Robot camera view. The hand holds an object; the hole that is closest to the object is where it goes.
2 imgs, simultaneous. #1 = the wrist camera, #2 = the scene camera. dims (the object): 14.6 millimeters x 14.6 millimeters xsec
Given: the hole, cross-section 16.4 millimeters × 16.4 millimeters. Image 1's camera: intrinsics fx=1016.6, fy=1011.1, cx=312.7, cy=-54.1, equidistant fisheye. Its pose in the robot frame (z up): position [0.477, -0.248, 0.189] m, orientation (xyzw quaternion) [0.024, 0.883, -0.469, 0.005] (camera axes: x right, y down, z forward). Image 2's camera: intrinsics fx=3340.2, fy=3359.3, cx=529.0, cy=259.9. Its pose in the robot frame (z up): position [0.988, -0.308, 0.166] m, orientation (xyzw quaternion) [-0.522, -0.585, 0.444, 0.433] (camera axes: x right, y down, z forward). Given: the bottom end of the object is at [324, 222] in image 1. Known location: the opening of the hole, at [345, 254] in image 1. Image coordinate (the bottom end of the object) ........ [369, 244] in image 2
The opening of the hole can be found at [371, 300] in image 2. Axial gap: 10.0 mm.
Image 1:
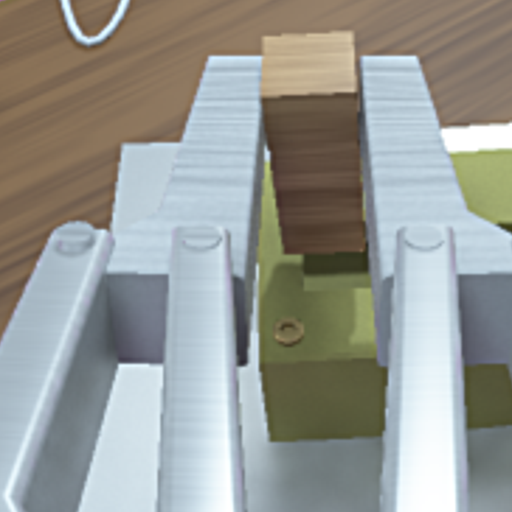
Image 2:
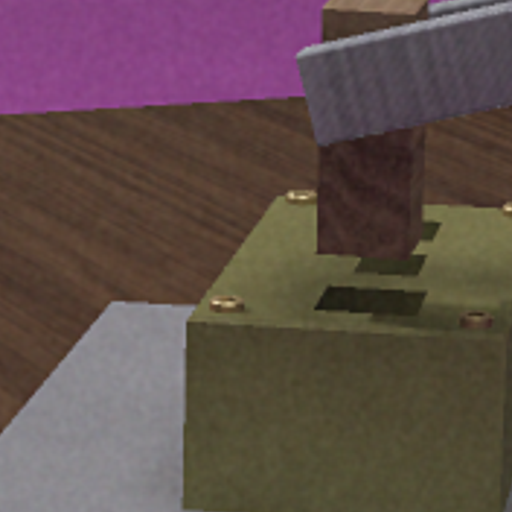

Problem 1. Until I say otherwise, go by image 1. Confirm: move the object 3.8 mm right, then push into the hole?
Not yet. Swing the object's tail end 2° right, pivoting on its tip. Turn it 2° counterclockwise, as seen from its tail end. Then make that move, and guide it straight in.
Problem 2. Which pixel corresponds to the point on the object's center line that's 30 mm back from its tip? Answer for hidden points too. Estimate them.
[312, 104]
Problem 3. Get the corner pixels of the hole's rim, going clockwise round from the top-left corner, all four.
[300, 224], [384, 220], [392, 286], [303, 291]
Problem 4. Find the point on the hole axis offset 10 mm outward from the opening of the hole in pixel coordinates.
[344, 221]
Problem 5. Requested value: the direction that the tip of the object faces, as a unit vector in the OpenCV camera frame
[0.07, 0.83, 0.56]
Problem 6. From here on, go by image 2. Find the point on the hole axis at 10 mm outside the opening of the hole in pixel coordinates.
[373, 239]
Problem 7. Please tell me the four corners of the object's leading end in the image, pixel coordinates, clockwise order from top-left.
[332, 230], [422, 236], [408, 260], [316, 253]
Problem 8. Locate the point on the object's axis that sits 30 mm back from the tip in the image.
[375, 58]
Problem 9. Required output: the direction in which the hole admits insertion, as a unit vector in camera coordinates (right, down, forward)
[-0.04, 0.97, 0.23]
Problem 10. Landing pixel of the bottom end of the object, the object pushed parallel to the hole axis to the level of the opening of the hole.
[367, 306]
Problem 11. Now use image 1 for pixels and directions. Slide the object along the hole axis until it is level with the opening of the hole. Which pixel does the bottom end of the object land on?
[325, 255]
